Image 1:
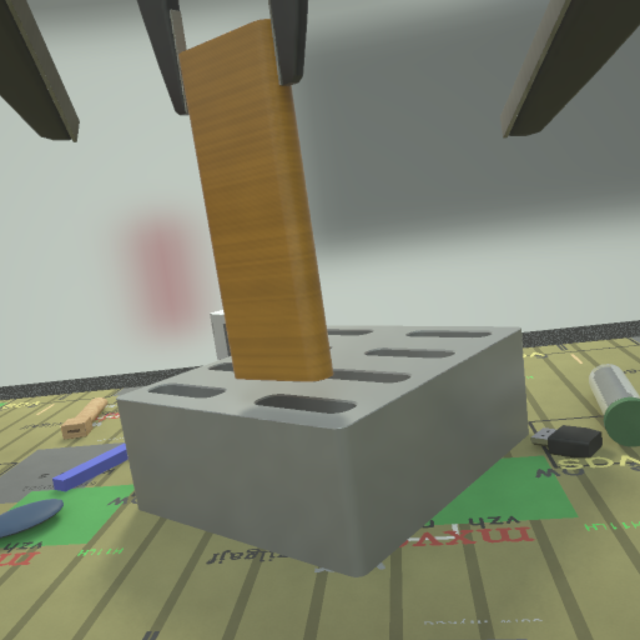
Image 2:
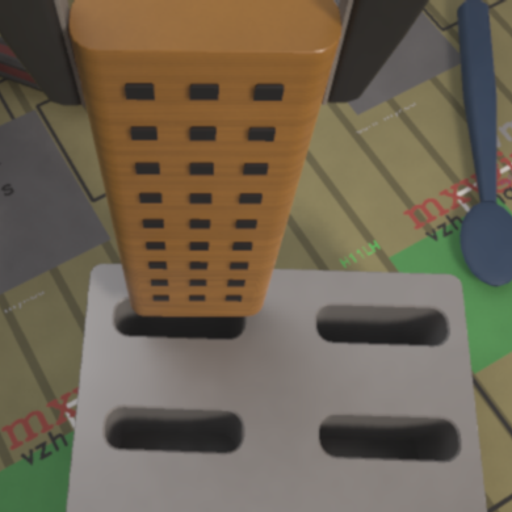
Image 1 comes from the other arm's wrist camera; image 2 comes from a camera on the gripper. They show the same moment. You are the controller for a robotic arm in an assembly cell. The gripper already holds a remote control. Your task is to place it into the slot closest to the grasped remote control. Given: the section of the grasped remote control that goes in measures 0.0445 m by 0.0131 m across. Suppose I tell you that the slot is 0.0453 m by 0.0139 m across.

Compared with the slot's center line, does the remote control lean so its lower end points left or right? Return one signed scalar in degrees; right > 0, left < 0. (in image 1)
1
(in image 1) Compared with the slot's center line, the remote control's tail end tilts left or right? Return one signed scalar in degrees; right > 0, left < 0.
-1
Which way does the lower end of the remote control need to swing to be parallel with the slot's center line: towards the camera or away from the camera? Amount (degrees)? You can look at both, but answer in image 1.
1° away
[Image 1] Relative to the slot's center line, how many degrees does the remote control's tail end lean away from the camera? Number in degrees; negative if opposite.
1
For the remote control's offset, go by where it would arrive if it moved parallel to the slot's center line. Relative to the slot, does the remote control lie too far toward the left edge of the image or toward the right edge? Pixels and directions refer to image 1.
It lies too far toward the left edge.
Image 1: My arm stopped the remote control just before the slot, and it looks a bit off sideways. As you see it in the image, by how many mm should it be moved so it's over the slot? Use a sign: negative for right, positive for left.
-6.7 mm
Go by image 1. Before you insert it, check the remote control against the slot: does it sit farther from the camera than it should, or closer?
Farther
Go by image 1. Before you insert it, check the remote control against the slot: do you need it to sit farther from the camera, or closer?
Closer
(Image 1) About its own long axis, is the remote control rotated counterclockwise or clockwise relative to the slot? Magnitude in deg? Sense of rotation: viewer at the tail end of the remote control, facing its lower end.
2° counterclockwise
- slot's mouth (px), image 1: (303, 403)
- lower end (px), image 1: (282, 376)
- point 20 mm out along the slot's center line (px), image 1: (296, 352)
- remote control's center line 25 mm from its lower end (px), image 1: (272, 312)
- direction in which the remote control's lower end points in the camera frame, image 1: [0.16, 0.97, 0.18]
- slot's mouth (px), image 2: (179, 317)
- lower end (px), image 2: (196, 297)
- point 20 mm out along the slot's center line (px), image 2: (176, 296)
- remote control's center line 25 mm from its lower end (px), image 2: (197, 267)
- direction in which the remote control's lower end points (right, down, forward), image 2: [-0.01, 0.35, 0.94]
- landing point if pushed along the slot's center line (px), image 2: (197, 310)
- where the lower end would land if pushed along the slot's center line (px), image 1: (286, 404)
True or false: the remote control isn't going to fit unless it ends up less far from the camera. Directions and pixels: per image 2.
True
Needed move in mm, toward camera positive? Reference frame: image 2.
2.5 mm
